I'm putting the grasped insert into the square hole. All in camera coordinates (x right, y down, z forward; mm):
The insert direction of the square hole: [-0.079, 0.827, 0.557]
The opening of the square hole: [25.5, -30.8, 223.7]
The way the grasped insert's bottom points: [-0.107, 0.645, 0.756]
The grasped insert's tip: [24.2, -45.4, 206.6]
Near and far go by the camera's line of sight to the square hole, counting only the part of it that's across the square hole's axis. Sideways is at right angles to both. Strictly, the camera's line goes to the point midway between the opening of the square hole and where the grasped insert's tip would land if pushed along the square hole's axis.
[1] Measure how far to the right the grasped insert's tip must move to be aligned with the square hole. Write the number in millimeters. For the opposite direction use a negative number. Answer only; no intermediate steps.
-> 2
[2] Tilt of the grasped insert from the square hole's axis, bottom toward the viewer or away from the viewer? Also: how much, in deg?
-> 15.0° away
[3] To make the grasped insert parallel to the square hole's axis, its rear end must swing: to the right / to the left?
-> left
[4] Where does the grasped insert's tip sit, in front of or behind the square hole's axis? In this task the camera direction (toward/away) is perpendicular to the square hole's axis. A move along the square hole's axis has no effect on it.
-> in front
